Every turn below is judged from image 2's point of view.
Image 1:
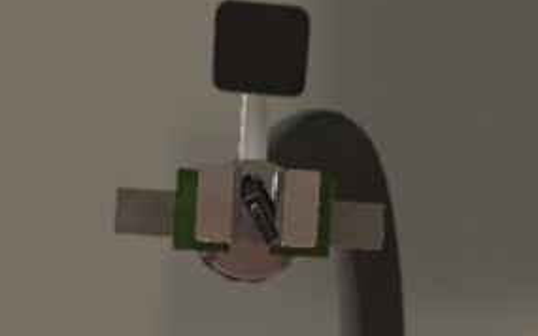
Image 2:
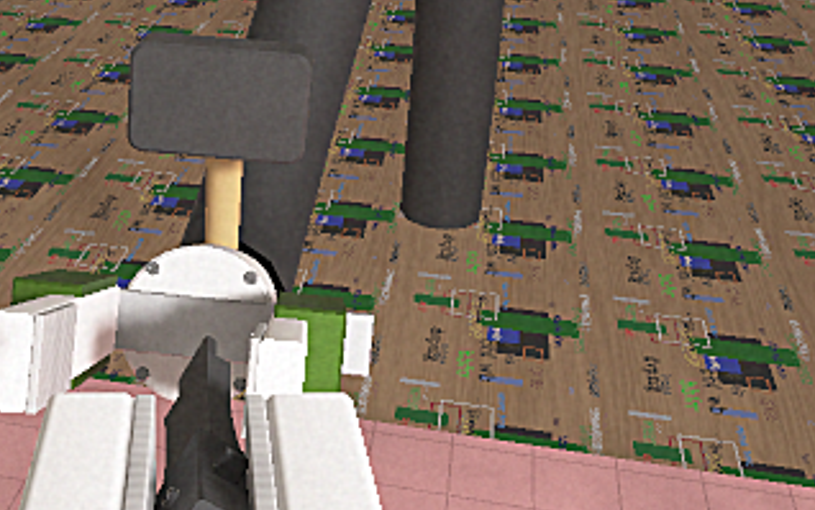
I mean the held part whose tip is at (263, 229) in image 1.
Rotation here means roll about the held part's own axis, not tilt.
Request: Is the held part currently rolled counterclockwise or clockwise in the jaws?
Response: clockwise

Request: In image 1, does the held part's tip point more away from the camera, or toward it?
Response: toward
